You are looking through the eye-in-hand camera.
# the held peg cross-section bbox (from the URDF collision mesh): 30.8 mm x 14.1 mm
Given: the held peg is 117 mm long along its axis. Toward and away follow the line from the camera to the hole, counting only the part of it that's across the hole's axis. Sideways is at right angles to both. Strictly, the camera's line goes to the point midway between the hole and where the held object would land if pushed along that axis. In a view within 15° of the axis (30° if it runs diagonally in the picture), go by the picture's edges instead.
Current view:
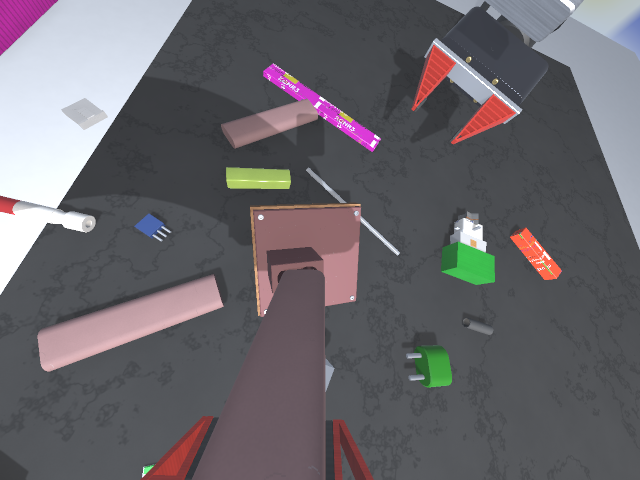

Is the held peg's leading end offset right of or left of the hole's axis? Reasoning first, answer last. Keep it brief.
Tip at [303, 278], hole at [298, 276]
Gap along the axis ≈ 7.7 mm
Pushed straight in, it lands at [300, 274]
Its miss has a component of 3.1 px right
Scale that way ≈ 1.37 px/mm
Offset = 3.1 / 1.37 = 2.3 mm
=> Right

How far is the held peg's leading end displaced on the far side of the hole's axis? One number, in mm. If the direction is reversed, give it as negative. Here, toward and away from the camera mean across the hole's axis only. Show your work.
Tip at [303, 278], hole at [298, 276]
Gap along the axis ≈ 7.7 mm
Pushed straight in, it lands at [300, 274]
Its miss has a component of 0.6 px closer to the camera
Scale that way ≈ 1.21 px/mm
Offset = 0.6 / 1.21 = 0.5 mm
=> -0.5

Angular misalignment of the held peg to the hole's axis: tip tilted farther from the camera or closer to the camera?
Farther
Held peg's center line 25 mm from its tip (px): [299, 296]
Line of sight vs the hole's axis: 27 degrees
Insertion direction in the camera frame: [-0.30, -0.25, 0.92]
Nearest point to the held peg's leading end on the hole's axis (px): [300, 281]
